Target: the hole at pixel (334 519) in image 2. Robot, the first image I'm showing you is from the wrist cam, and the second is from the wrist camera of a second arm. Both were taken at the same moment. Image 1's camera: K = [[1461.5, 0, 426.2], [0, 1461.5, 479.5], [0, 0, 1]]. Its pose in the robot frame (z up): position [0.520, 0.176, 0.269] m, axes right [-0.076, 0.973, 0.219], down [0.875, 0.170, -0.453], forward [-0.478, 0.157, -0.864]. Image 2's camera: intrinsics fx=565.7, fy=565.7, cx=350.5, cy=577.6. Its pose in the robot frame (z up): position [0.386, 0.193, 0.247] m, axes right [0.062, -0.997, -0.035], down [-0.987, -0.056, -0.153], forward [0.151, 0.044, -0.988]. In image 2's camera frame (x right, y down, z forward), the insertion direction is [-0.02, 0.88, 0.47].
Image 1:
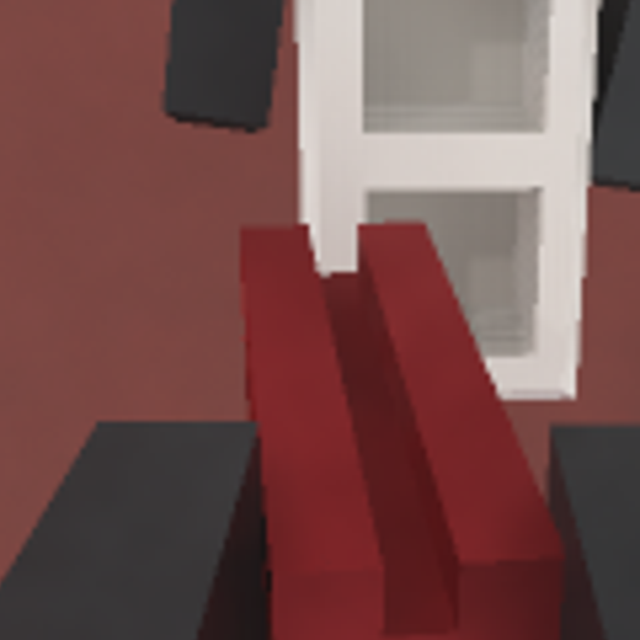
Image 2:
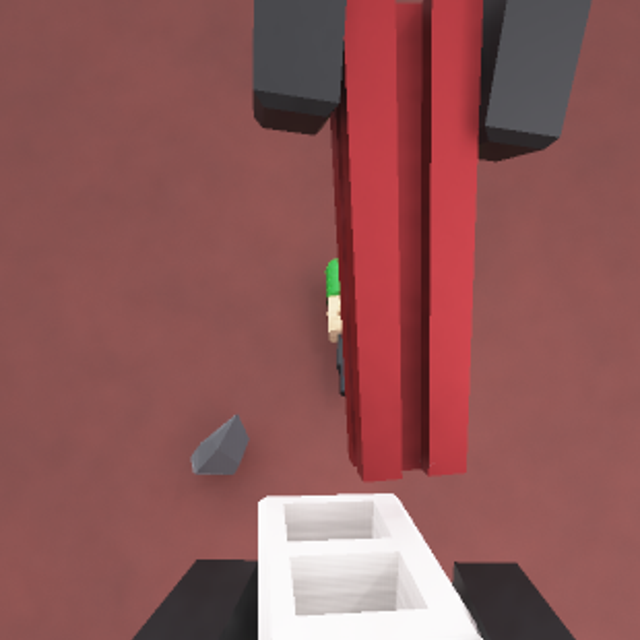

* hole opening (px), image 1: (452, 274)
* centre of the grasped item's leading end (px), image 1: (333, 310)
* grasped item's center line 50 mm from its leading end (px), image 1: (386, 543)
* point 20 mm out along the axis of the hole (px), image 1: (469, 331)
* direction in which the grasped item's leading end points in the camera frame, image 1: [-0.14, -0.48, 0.87]
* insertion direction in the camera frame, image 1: [-0.08, -0.43, 0.90]
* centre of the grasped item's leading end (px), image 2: (403, 465)
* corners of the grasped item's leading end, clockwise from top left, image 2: (348, 458), (437, 450), (466, 473), (363, 482)
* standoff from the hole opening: 11.3 mm
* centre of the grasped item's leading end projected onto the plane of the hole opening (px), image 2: (400, 516)
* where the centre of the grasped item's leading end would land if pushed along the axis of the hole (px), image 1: (331, 279)
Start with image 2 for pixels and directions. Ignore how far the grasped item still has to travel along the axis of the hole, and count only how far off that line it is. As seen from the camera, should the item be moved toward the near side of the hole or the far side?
near
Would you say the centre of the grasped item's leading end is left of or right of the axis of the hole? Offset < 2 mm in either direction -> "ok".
right
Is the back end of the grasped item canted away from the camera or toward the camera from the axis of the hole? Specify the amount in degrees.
away, 3°
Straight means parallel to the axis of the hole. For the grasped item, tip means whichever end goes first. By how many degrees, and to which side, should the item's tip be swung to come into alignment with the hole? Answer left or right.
4 degrees, left
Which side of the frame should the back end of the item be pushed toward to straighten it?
Right
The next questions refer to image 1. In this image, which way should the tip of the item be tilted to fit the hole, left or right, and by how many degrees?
Right, 3 degrees
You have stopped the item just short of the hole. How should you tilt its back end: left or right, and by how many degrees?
Left, 3°
